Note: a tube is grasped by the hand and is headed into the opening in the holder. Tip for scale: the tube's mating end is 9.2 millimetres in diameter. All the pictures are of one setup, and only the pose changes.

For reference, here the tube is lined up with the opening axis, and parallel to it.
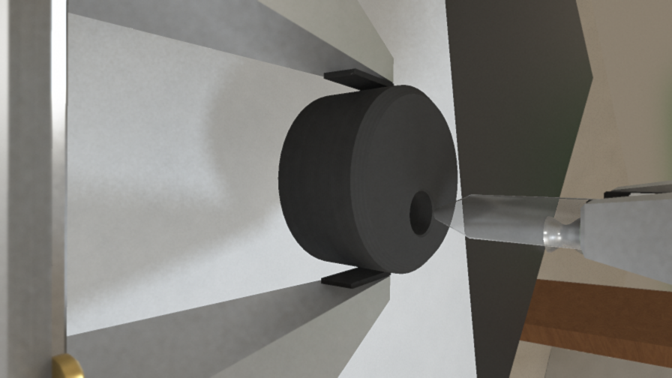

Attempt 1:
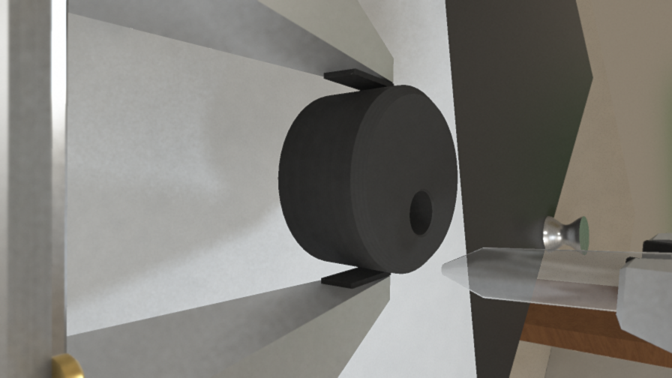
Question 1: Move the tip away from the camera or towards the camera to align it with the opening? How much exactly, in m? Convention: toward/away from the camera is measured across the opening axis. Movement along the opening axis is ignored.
away, 0.0082 m
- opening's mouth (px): [422, 213]

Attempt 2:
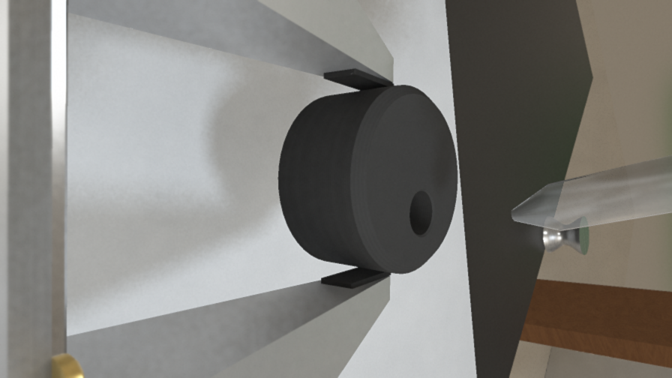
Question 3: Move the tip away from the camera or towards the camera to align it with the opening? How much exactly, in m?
towards, 0.0028 m
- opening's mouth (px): [422, 213]

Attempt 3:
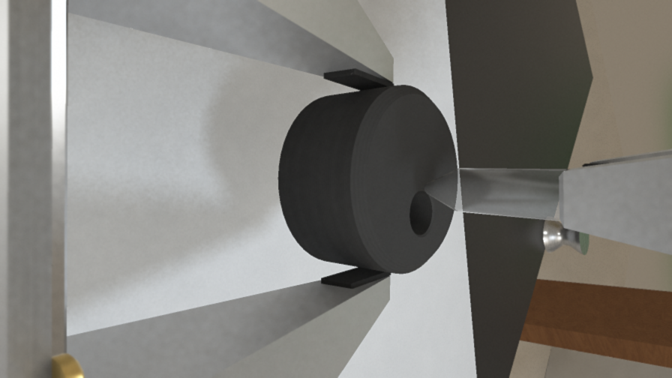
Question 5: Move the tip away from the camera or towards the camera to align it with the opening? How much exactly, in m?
away, 0.0008 m
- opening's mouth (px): [422, 213]

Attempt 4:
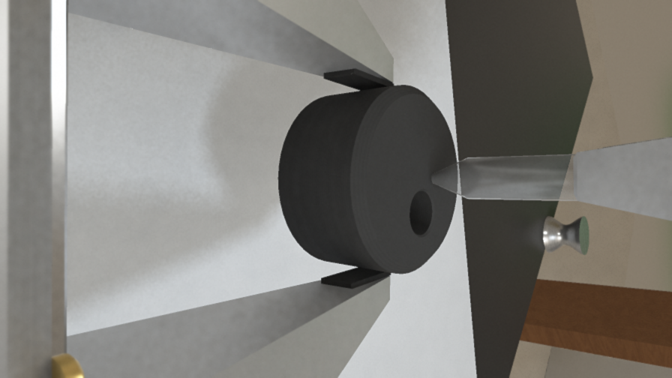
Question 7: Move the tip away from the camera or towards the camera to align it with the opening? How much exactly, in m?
towards, 0.0038 m
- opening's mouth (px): [422, 213]

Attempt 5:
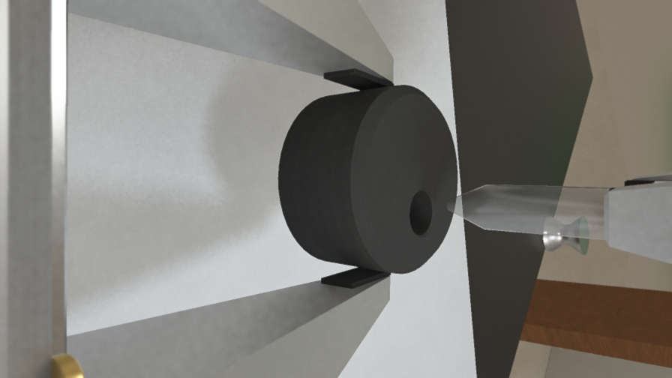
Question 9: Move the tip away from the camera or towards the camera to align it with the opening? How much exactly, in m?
away, 0.0004 m
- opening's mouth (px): [422, 213]

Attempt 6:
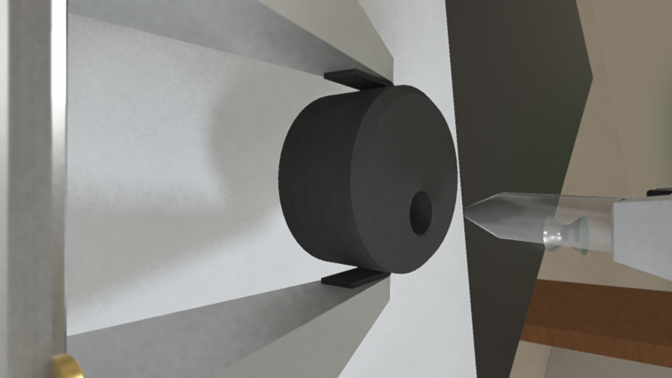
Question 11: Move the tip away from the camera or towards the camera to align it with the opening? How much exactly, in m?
towards, 0.0012 m
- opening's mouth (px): [422, 213]

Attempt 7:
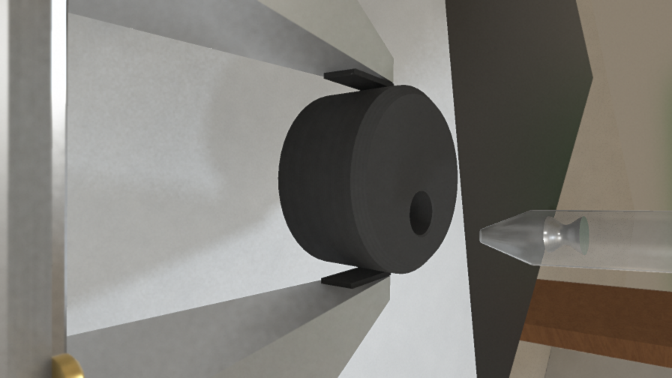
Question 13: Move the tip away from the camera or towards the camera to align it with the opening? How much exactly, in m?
away, 0.0136 m
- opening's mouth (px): [422, 213]
